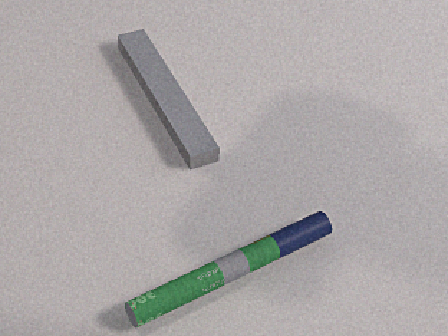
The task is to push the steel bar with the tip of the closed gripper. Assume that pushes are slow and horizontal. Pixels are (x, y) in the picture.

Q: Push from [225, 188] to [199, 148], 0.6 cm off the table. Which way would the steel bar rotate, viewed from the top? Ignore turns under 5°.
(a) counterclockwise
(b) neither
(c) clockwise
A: b
